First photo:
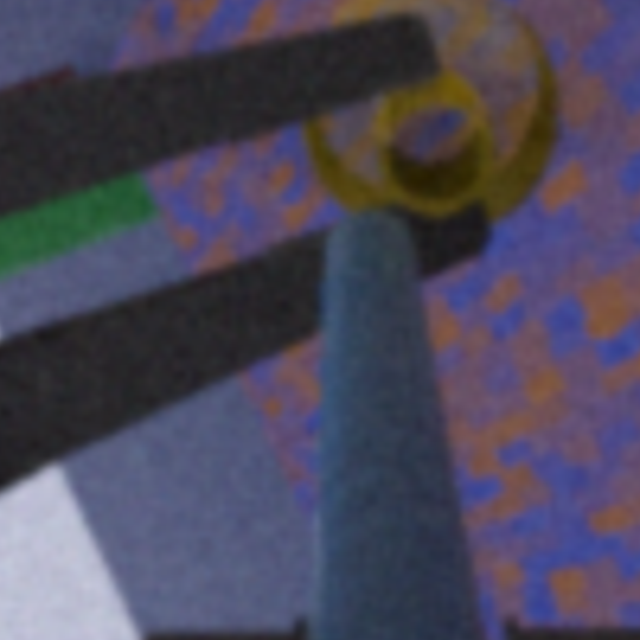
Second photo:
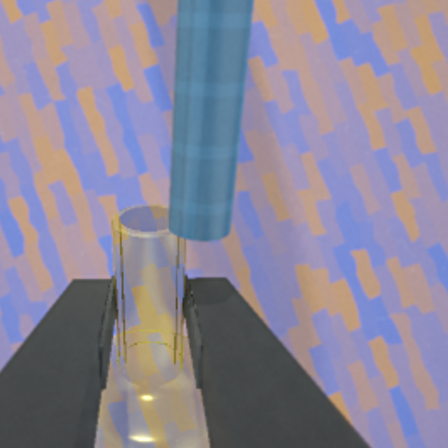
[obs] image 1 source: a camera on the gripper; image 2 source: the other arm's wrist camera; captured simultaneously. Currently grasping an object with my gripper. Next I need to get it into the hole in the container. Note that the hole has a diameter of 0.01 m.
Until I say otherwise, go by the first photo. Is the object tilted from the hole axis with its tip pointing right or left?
Left

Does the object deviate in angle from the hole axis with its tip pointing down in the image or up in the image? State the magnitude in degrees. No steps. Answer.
Up, 1°

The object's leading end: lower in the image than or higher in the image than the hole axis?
Lower

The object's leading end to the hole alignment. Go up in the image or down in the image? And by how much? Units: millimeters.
Up, 9.8 mm
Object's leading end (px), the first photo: (370, 253)
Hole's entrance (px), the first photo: (436, 154)
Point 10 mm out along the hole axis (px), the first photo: (439, 168)
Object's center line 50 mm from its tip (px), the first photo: (380, 390)
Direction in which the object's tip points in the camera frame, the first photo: [0.01, -0.28, 0.96]
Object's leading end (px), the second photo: (199, 227)
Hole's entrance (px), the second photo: (148, 218)
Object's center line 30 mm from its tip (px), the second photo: (215, 1)
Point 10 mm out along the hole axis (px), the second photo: (148, 160)
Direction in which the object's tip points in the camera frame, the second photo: [-0.01, 0.92, 0.40]
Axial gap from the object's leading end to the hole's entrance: 2.9 mm
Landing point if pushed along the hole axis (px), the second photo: (198, 244)
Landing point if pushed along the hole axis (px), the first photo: (370, 248)

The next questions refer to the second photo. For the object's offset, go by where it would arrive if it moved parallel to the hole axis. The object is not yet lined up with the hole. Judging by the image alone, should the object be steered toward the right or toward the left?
Toward the left

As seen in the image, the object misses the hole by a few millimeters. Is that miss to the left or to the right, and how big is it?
To the right, 7.8 mm

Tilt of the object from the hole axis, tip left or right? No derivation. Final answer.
Left
